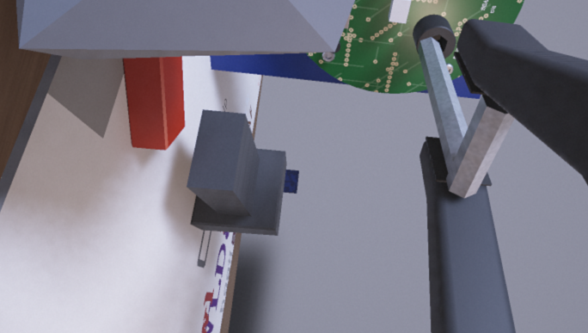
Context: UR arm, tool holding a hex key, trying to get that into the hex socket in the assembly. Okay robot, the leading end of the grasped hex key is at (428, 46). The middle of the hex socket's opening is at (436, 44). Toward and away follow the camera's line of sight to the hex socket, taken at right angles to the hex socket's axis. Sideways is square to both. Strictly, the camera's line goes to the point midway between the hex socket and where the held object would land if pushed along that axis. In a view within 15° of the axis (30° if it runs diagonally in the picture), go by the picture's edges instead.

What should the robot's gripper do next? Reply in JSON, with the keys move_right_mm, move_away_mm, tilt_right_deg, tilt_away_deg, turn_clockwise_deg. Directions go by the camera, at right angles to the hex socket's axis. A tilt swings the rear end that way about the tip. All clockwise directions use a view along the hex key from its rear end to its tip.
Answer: {"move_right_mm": 3.3, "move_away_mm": 1.7, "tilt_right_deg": 1, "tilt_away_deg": -1, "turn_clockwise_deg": 0}
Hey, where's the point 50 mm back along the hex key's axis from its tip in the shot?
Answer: (450, 121)
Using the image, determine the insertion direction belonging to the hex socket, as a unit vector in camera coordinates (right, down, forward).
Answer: [-0.01, -0.63, 0.77]
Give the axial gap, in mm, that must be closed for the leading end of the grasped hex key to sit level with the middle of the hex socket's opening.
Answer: 1.3 mm
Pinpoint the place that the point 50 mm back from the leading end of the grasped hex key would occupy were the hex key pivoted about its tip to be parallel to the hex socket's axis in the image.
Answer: (452, 119)
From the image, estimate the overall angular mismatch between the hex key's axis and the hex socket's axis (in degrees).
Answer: 1°
